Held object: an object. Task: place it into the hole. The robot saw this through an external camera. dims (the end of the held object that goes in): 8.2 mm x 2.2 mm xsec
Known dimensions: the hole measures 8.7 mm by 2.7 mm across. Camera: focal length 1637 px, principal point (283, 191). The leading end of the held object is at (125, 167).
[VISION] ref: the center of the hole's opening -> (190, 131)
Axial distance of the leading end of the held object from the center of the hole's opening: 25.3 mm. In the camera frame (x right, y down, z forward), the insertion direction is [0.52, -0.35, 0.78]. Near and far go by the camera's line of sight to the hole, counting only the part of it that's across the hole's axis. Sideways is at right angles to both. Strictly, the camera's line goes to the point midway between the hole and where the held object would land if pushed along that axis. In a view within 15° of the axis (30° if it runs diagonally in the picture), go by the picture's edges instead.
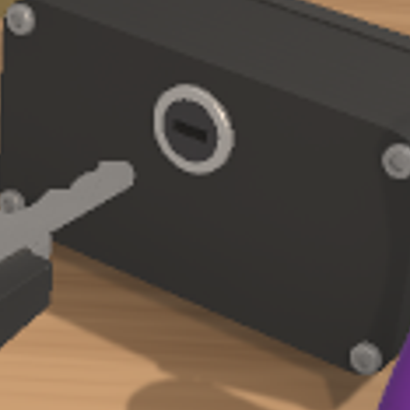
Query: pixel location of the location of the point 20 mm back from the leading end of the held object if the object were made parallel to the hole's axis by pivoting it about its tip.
(62, 203)
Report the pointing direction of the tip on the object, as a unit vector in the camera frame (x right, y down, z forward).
[0.52, -0.35, 0.78]
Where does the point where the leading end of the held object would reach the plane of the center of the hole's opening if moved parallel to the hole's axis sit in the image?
(197, 127)
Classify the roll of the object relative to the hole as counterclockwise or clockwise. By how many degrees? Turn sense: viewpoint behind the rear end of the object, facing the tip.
Can't tell exactly from this view: somewhere between 13 degrees clockwise and 15 degrees counterclockwise. A closer look or another angle would help.
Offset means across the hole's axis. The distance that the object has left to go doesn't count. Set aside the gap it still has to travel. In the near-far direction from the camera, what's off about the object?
It's too near the camera.
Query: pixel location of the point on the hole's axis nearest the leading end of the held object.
(118, 171)
